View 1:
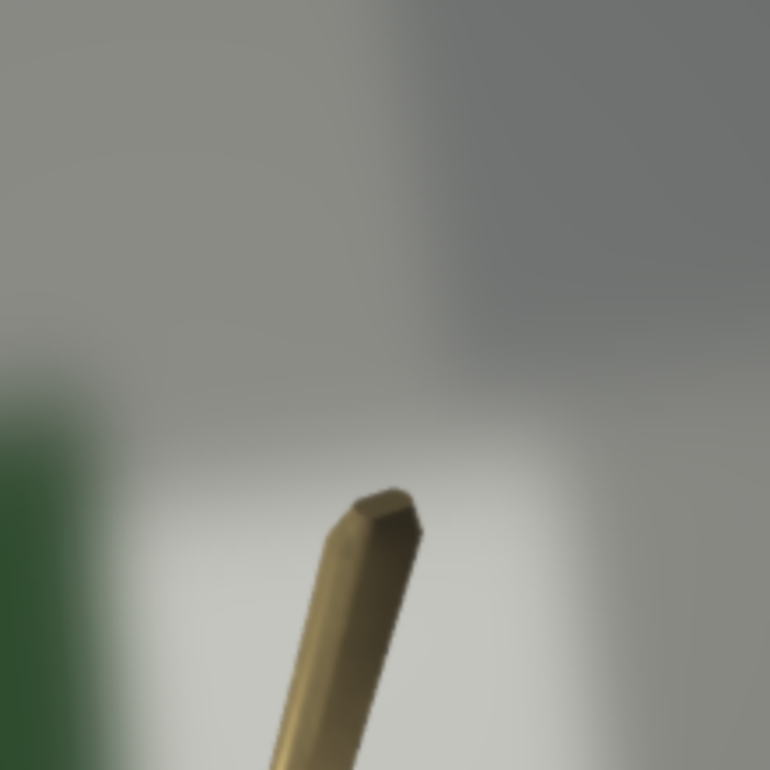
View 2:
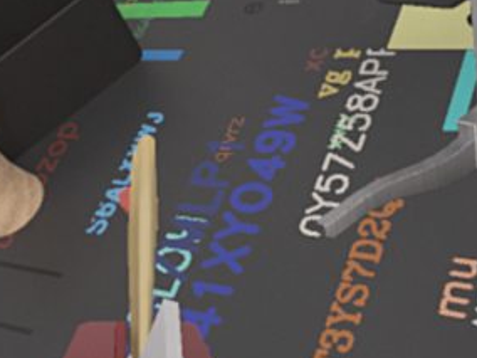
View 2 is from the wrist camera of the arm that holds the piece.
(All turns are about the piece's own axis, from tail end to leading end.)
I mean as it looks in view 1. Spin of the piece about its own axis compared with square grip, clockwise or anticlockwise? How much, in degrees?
19.5 deg anticlockwise
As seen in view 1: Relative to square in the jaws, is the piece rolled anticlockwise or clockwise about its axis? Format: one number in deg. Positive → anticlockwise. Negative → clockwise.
19.5
